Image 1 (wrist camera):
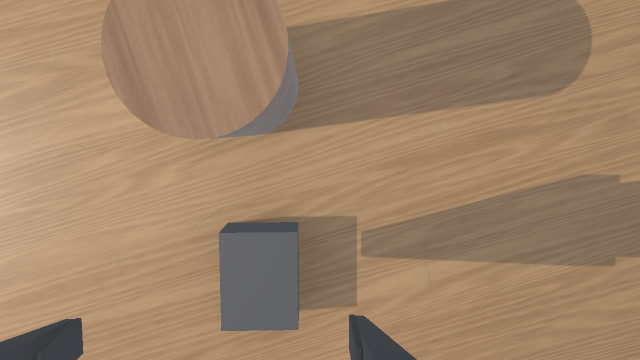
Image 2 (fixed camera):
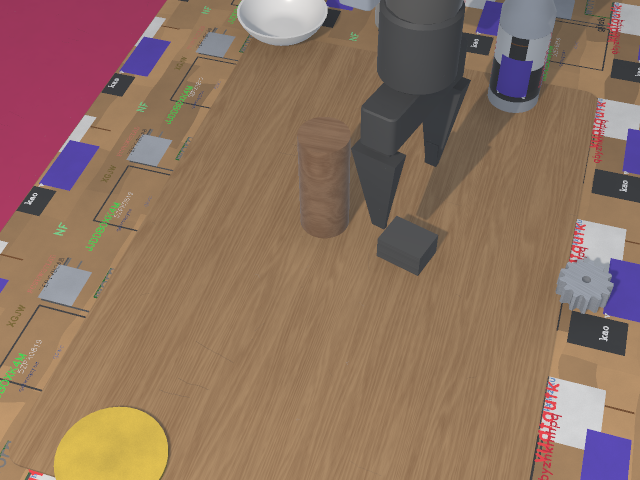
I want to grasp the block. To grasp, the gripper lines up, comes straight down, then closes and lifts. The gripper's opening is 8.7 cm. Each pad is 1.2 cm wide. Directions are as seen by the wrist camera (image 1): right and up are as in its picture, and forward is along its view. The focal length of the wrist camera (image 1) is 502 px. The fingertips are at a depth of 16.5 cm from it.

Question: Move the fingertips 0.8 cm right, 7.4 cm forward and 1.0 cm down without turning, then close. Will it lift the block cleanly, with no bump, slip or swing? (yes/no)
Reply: yes

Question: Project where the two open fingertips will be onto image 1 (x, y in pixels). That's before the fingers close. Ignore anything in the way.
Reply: (172, 308) and (355, 306)

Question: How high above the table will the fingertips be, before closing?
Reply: 1.6 cm
